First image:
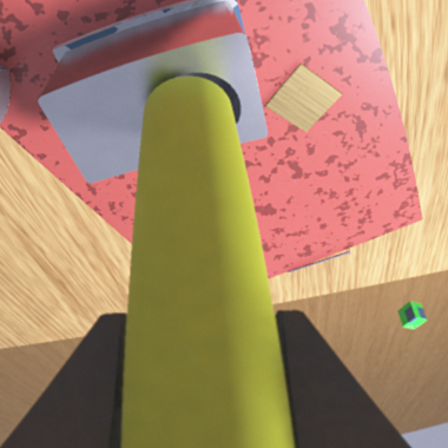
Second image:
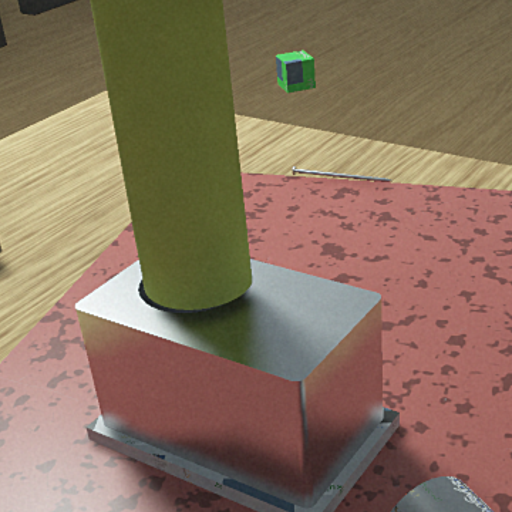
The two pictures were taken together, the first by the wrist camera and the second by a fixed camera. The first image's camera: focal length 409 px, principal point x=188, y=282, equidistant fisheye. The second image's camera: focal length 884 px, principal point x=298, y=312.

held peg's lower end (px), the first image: x=187, y=115
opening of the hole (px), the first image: x=197, y=111
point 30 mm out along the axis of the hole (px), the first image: x=201, y=150
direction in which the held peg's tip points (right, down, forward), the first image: [-0.03, -0.81, 0.59]
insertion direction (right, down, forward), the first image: [-0.03, -0.81, 0.59]
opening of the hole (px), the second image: x=193, y=282
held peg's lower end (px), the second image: x=199, y=279
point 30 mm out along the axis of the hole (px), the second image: x=181, y=205
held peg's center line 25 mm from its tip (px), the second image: x=190, y=214
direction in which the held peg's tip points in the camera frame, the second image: [0.06, 0.83, 0.55]
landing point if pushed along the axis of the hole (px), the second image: x=200, y=286
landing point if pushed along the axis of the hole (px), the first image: x=187, y=111
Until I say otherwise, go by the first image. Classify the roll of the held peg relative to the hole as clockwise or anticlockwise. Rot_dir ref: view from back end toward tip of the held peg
clockwise
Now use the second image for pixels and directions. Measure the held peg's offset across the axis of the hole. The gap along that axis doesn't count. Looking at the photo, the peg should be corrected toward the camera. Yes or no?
No
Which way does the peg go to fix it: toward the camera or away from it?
Away from the camera, 3.5 mm.
